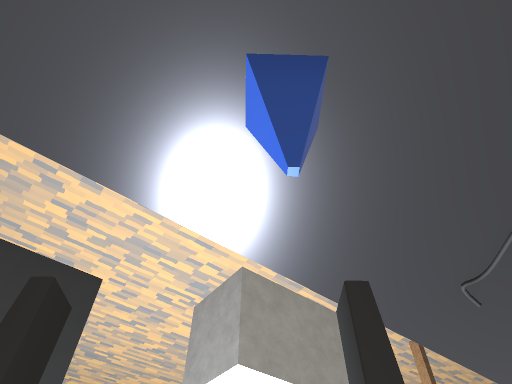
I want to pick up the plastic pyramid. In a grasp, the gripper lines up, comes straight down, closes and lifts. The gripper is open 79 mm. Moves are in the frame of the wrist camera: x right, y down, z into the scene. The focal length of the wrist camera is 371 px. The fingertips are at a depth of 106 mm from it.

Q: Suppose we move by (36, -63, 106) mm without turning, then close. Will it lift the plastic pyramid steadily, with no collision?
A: Yes.

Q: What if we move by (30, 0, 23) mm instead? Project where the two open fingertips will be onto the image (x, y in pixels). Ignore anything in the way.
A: (183, 275) and (410, 278)

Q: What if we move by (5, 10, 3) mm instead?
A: (84, 324) and (353, 328)
